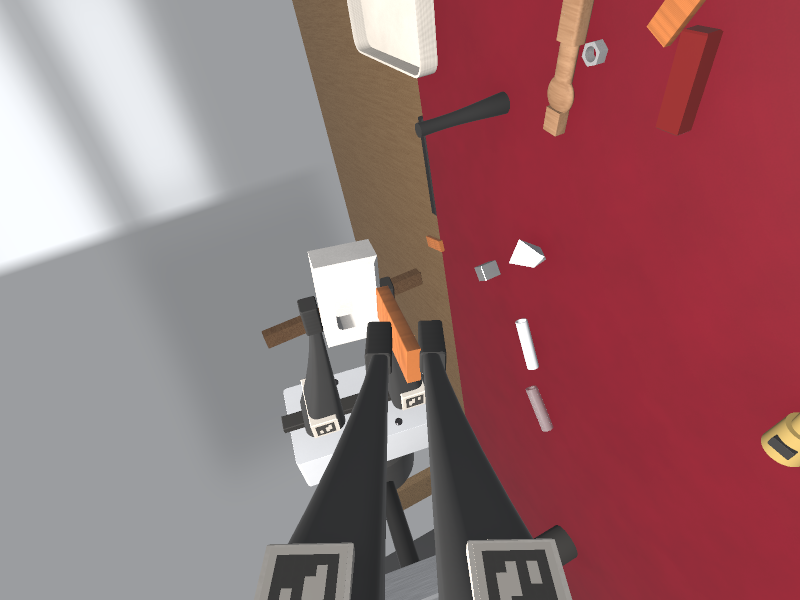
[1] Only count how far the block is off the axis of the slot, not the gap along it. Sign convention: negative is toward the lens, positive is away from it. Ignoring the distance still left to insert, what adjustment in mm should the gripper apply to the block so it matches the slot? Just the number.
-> 17
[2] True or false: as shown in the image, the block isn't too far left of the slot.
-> True
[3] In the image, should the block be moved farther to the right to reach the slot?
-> No
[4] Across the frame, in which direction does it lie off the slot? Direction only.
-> right
